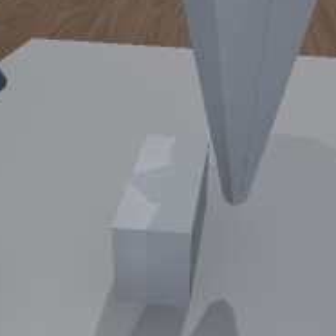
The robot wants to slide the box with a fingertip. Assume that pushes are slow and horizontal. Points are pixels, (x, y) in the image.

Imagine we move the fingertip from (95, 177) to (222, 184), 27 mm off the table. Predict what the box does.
It slides, and turns clockwise by about 50° (seen from above).

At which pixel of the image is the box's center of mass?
(166, 213)

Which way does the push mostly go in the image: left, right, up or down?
right
